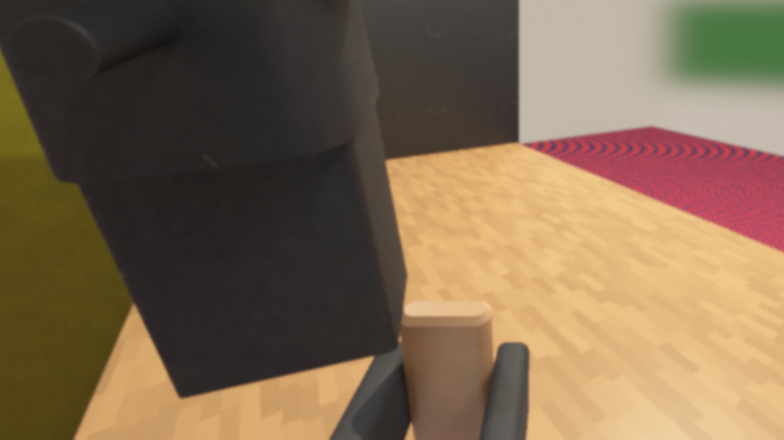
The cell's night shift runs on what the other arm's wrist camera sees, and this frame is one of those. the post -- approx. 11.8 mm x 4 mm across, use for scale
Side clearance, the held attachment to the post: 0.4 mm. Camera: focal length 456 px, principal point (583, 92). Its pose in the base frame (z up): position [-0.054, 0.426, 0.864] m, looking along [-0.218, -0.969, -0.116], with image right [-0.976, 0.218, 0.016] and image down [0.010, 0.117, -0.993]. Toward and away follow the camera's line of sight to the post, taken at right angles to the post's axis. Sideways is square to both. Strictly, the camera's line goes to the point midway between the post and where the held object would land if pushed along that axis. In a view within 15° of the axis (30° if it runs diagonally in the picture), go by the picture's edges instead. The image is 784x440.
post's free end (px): (445, 308)
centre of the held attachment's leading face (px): (309, 328)
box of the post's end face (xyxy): [404, 301, 485, 315]
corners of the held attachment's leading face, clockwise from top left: (231, 306), (408, 273), (398, 353), (174, 403)
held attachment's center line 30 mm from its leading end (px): (231, 69)
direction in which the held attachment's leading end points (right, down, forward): [0.02, 0.93, 0.35]
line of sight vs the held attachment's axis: 49°
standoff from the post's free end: 3.7 mm
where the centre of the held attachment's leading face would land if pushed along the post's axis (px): (315, 353)
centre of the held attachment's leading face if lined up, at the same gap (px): (443, 285)
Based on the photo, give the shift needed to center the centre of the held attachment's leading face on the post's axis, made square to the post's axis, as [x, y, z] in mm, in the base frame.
[-13.9, -3.9, 1.3]
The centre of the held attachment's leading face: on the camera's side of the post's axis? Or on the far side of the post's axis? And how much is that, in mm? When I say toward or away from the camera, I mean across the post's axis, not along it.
camera's side, 0.1 mm
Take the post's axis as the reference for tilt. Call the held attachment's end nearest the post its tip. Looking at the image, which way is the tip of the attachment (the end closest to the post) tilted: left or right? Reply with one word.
right
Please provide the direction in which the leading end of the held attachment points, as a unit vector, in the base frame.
[-0.08, -0.23, -0.97]
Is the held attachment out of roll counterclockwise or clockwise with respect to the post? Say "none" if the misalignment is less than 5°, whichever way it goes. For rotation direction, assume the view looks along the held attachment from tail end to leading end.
counterclockwise
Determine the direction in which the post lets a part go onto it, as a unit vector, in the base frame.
[-0.03, -0.23, -0.97]
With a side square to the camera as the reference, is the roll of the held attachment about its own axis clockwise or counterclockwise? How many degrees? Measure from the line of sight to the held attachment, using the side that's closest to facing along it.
clockwise, 24°
